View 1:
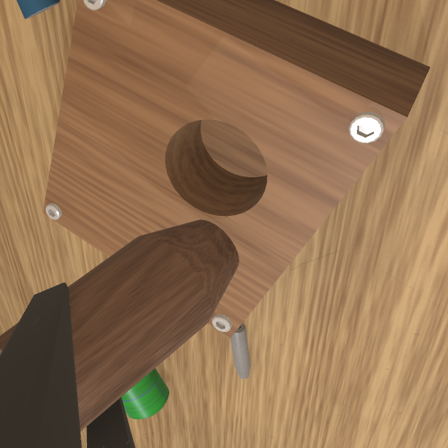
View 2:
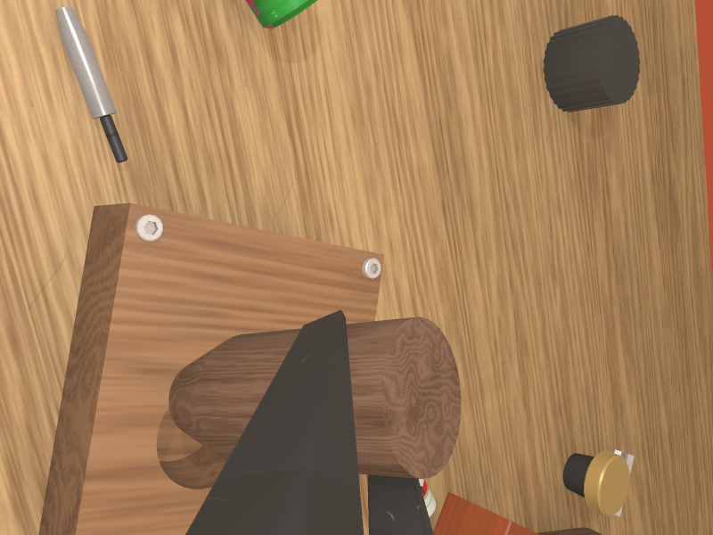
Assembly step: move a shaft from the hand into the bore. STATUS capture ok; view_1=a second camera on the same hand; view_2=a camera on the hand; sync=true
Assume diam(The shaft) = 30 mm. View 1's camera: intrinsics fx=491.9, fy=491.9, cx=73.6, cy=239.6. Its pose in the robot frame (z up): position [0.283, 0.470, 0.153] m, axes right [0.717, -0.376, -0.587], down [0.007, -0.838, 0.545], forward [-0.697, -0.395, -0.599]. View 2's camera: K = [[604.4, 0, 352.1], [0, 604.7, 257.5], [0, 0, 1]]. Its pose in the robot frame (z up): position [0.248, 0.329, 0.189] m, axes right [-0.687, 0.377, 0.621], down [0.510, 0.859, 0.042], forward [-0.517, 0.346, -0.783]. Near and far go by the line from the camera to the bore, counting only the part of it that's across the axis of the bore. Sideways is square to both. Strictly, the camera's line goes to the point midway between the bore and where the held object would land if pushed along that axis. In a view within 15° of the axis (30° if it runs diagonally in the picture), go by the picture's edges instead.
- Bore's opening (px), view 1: (213, 170)
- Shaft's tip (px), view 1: (213, 246)
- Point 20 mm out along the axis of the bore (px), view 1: (181, 204)
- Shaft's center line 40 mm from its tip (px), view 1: (108, 328)
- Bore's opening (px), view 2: (210, 433)
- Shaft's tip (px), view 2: (198, 398)
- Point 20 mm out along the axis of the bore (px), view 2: (244, 454)
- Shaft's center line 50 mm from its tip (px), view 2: (356, 396)
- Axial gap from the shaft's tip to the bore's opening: 13.5 mm
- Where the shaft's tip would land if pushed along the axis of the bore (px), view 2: (177, 387)
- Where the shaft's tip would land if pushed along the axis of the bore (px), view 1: (232, 222)

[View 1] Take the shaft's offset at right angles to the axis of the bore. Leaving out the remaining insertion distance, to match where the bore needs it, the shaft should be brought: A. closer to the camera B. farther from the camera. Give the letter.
A

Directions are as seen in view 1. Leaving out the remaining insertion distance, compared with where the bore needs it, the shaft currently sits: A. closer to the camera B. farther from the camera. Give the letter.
B

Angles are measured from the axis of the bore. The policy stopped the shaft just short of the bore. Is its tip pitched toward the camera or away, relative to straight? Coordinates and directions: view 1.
Its tip is pitched toward the camera.

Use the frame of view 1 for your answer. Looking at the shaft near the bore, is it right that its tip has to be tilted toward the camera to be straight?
No

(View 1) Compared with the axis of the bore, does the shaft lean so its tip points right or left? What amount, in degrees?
Right, 11.6 degrees

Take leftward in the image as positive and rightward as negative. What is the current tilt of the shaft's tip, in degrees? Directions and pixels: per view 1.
-11.6°

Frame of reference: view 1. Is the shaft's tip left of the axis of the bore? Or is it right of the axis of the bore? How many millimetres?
Right, 13.9 mm

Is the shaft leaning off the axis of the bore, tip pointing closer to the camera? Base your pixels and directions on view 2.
Yes

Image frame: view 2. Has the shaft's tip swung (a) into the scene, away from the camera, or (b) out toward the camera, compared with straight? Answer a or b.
b

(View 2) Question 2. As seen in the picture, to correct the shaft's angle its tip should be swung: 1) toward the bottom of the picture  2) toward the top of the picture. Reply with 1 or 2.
2

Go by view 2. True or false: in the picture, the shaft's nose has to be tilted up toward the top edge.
True
